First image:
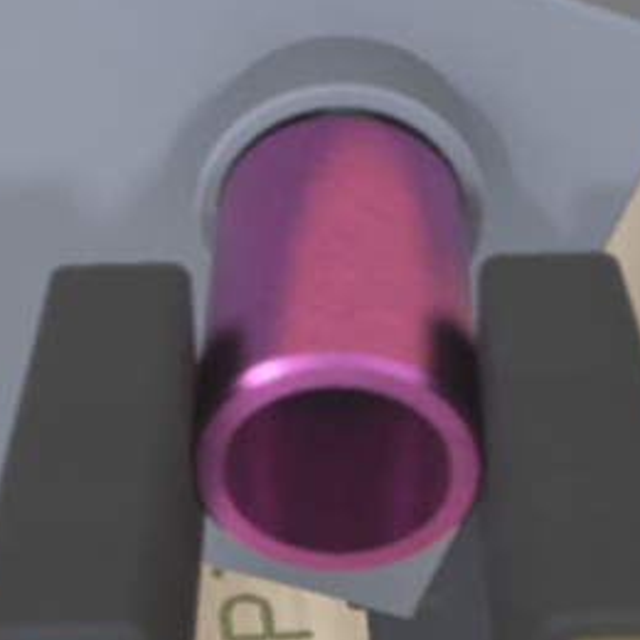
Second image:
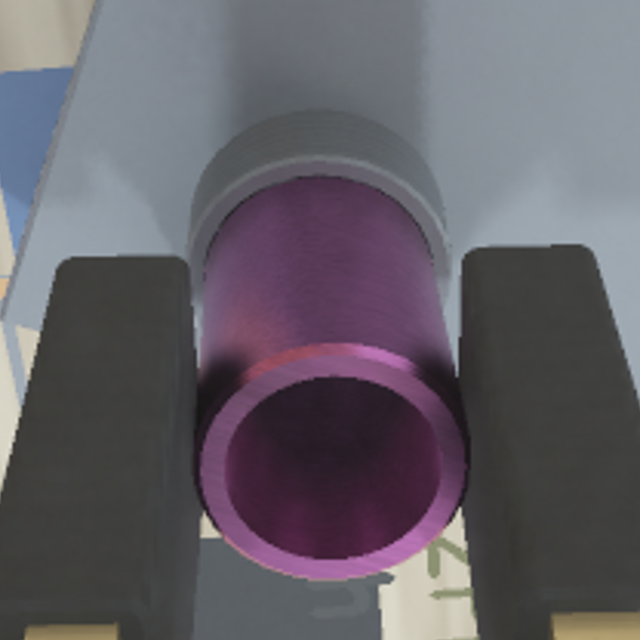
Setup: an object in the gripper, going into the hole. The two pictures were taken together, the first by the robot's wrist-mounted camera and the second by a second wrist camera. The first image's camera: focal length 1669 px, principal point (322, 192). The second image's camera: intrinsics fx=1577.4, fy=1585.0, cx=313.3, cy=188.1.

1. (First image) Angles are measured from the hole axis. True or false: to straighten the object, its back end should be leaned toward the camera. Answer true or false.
true
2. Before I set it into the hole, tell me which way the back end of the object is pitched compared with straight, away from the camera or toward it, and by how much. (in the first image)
Away from the camera by 4°
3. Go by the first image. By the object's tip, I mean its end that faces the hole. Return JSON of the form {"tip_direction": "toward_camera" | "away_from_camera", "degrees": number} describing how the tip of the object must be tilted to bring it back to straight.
{"tip_direction": "away_from_camera", "degrees": 4}
